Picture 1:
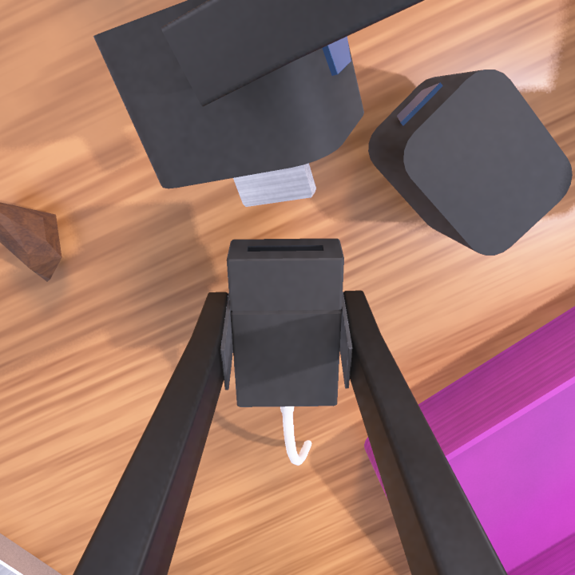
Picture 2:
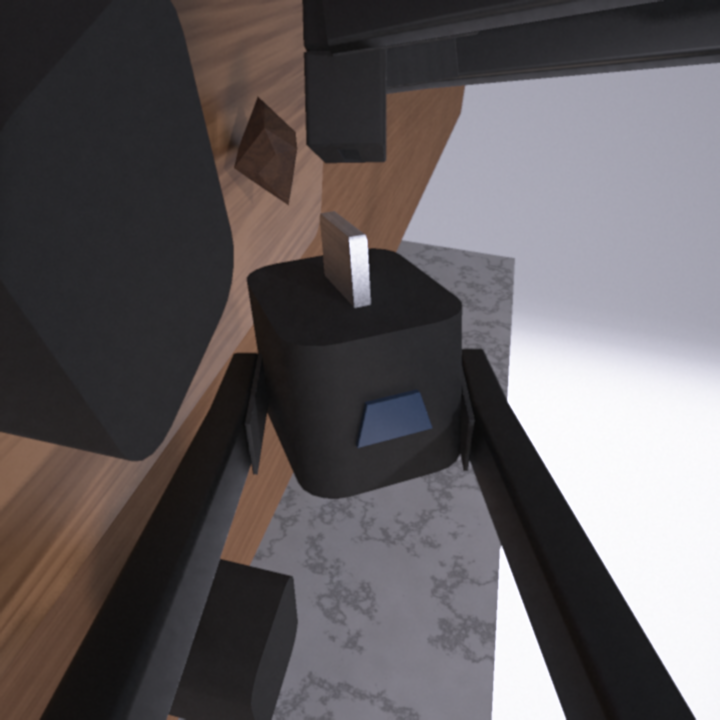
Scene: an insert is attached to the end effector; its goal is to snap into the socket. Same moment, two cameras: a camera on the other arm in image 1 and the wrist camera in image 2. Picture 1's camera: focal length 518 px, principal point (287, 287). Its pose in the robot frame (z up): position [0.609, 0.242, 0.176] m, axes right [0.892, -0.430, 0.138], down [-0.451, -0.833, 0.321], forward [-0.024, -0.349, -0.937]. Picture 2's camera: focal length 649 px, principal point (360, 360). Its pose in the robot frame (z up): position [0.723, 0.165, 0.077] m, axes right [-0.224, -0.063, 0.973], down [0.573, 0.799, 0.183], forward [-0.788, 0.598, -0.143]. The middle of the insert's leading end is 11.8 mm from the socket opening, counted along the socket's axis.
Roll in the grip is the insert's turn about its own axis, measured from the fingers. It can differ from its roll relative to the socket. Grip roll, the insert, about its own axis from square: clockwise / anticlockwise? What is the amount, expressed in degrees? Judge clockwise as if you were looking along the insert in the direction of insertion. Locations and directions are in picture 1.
19° clockwise

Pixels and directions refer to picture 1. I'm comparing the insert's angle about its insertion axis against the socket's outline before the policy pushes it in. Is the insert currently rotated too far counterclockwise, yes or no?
No.

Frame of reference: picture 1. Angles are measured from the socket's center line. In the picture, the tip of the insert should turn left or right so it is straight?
left

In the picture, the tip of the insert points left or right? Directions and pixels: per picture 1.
right

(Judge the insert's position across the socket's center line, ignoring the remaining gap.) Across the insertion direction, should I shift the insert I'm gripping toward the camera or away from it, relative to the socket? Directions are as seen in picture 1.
I should shift it toward the camera.

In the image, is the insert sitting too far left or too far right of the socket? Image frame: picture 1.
Left

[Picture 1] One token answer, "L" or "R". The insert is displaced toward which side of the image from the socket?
L

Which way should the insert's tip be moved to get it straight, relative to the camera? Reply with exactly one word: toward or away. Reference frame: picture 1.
toward

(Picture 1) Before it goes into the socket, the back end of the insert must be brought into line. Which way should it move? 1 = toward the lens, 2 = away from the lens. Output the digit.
2
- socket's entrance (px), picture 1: (285, 248)
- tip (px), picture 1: (279, 199)
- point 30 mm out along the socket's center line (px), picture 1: (283, 123)
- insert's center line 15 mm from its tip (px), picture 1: (259, 139)
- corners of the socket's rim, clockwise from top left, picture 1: (247, 245), (322, 245), (323, 250), (246, 251)
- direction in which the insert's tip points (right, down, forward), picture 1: [0.30, 0.82, 0.49]
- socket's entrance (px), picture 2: (350, 155)
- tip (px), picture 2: (341, 223)
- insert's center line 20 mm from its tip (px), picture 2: (348, 321)
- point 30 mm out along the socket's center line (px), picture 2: (353, 321)
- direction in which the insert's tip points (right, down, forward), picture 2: [-0.06, -0.88, -0.47]
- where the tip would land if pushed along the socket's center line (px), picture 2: (340, 156)
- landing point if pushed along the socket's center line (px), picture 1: (280, 244)
